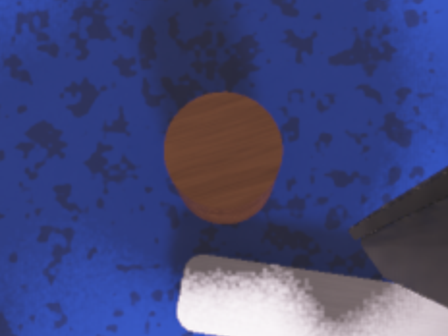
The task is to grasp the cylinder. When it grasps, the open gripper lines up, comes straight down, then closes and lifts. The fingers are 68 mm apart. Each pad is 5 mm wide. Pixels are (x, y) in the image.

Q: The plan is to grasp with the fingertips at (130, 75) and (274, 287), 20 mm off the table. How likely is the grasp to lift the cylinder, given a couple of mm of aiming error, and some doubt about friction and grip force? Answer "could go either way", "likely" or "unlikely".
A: could go either way
